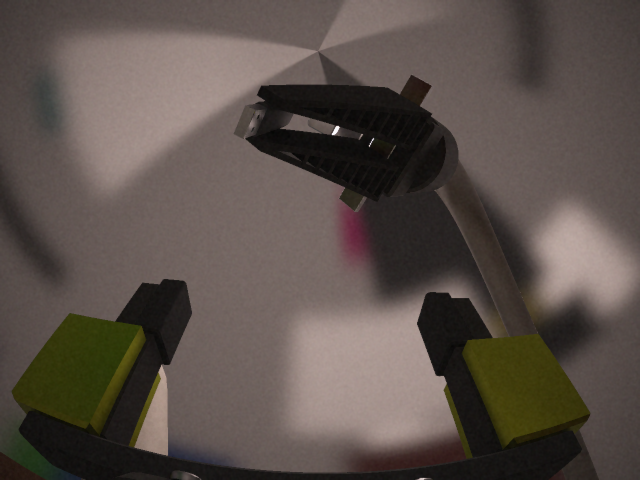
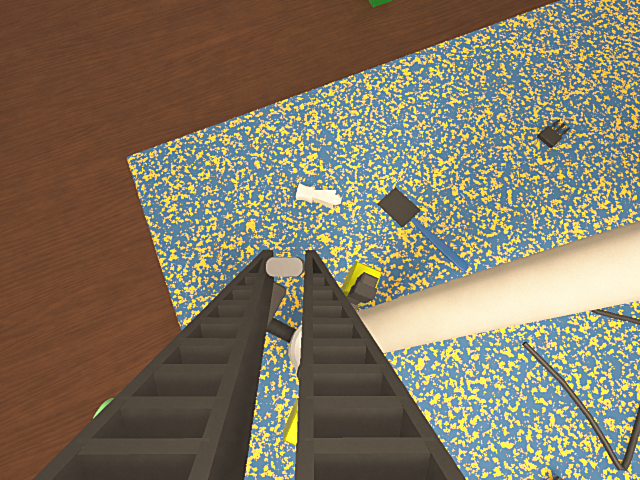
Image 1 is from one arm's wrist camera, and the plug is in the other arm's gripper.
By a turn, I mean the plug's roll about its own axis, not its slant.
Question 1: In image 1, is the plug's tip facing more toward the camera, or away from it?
Toward
